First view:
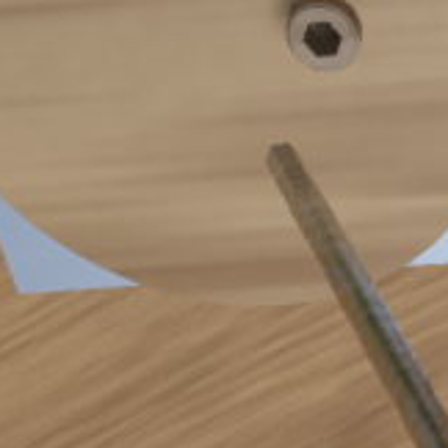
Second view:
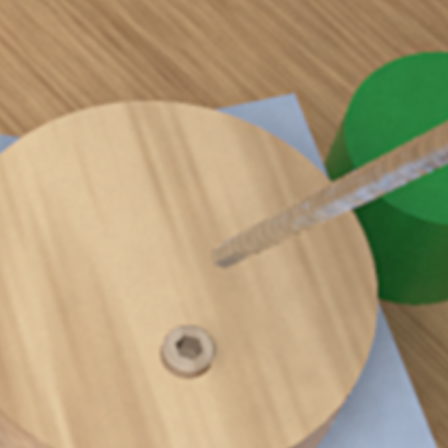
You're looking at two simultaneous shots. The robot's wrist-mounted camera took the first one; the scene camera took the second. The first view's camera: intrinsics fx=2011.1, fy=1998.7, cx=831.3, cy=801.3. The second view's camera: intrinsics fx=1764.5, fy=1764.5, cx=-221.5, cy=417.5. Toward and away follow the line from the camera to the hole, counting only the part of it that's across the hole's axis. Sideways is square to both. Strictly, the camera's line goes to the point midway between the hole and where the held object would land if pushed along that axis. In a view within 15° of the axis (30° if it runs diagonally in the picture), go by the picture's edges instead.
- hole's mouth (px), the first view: (321, 39)
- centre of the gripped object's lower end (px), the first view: (282, 158)
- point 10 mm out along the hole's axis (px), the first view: (306, 83)
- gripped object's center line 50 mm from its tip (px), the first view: (429, 426)
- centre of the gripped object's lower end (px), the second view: (222, 256)
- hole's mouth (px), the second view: (189, 346)
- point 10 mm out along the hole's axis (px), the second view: (201, 312)
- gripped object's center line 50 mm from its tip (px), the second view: (374, 179)
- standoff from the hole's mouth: 25 mm
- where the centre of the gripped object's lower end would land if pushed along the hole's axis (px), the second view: (189, 347)
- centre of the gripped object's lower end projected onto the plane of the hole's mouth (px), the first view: (323, 39)

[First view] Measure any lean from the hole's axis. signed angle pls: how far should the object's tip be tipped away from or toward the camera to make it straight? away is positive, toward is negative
-12°

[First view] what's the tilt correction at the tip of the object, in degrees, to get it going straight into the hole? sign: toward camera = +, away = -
+12°

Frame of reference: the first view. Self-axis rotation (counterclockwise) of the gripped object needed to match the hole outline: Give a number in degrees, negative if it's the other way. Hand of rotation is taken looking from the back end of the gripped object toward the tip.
3

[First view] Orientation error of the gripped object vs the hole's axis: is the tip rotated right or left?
left

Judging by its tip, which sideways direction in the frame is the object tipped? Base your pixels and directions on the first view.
Left
